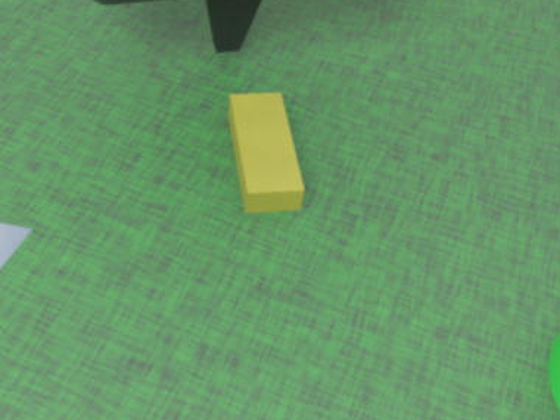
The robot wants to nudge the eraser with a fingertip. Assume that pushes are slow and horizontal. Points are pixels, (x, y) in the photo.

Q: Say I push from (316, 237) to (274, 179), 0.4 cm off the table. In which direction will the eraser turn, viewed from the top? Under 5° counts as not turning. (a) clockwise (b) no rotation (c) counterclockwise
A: b
